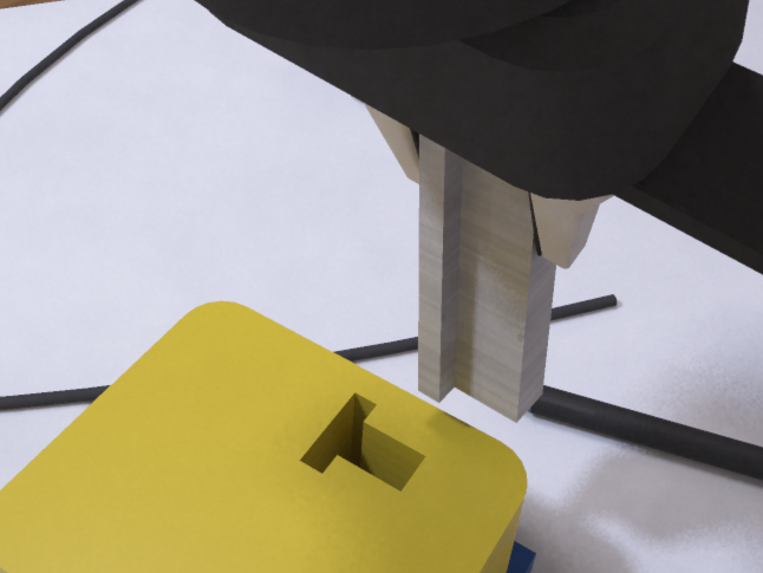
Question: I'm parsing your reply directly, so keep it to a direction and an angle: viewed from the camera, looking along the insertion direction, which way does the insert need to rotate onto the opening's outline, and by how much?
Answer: counterclockwise 7°

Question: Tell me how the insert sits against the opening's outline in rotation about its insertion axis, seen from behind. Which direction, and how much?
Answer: Clockwise, 7 degrees

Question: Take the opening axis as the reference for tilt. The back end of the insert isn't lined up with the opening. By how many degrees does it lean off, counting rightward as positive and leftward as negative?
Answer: -5°

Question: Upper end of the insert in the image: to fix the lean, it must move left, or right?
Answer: right

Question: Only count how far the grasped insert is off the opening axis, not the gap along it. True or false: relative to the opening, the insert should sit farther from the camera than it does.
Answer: False

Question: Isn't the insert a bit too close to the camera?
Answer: No

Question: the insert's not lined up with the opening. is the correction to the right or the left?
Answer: to the left

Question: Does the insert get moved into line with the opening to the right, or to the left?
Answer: left

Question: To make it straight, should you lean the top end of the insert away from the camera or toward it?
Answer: toward
